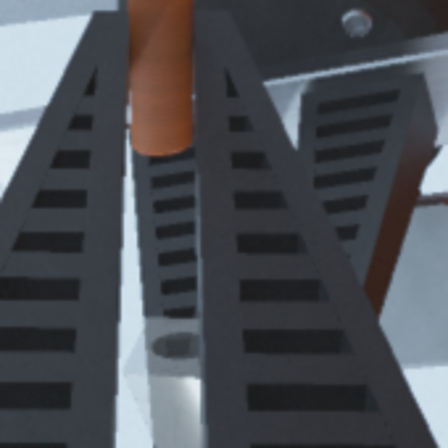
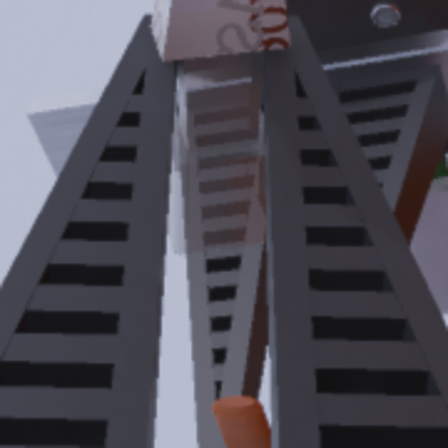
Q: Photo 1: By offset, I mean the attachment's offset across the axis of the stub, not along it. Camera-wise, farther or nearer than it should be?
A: Nearer
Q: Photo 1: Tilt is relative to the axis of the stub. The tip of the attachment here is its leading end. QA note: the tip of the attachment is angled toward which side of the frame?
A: Left
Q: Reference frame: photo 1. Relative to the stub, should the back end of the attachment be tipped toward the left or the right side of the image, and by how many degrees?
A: Toward the left side, 17 degrees
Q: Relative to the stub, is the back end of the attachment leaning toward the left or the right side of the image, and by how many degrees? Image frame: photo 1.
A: Toward the right side, 17 degrees
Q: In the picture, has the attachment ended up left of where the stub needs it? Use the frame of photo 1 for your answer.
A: No
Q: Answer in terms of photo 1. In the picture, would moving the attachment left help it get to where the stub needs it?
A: Yes
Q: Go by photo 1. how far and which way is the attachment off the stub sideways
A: 2 mm right
